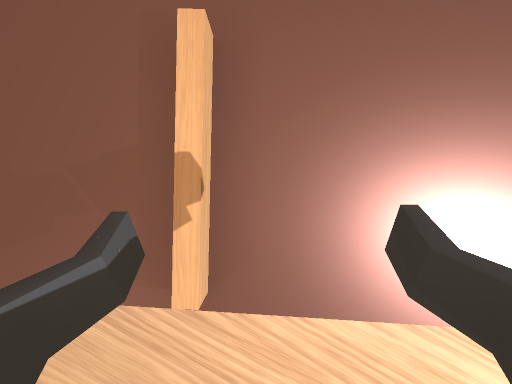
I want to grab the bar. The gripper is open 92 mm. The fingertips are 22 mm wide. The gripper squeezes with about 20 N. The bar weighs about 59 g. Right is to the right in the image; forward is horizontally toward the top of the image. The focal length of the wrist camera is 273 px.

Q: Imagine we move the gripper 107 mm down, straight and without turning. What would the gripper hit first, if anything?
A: The bar

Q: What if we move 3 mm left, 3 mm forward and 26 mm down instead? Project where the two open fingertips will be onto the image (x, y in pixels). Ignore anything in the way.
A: (157, 217) and (358, 213)

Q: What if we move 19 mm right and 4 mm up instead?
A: (186, 236) and (453, 230)
